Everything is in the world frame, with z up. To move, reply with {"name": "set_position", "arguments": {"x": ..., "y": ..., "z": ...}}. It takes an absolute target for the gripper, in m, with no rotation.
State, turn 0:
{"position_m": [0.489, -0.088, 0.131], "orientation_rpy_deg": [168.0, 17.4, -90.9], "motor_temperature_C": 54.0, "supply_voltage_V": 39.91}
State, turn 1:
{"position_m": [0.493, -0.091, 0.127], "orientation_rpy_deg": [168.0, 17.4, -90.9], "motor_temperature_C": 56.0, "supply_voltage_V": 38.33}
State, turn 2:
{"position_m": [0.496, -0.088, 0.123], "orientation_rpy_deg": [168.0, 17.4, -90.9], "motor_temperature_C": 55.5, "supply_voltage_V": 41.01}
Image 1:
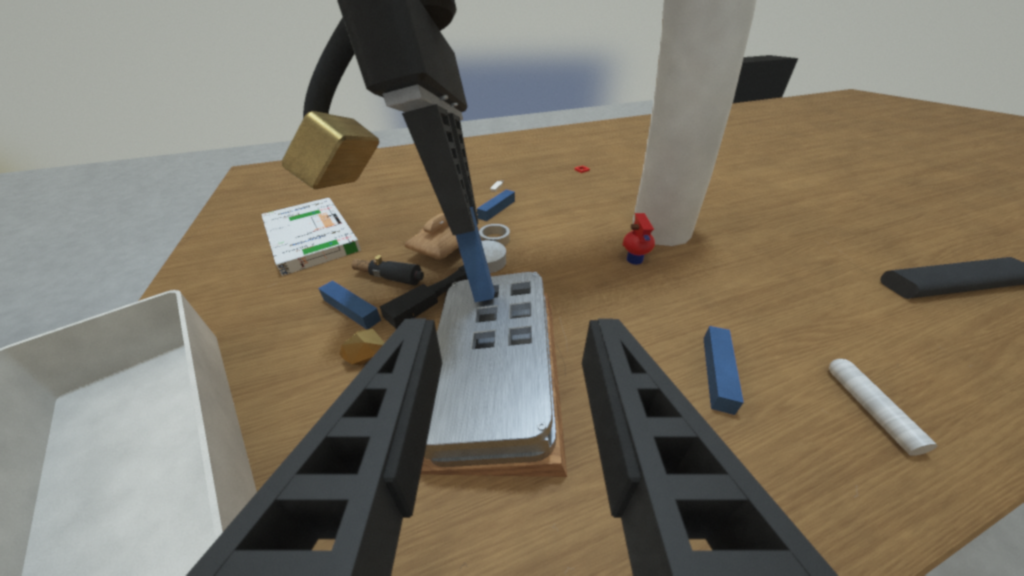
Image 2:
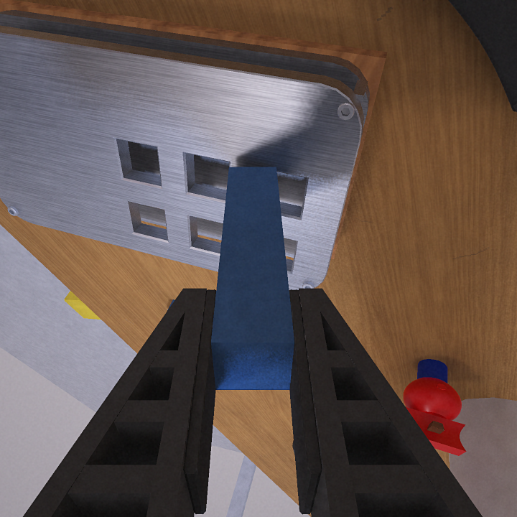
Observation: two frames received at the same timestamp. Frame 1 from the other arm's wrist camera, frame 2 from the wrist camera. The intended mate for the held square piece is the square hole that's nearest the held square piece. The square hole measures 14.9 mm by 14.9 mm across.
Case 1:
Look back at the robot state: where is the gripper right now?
[0.496, -0.088, 0.123]
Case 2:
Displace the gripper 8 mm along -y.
{"name": "set_position", "arguments": {"x": 0.496, "y": -0.096, "z": 0.123}}
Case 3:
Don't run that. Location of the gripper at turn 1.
[0.493, -0.091, 0.127]
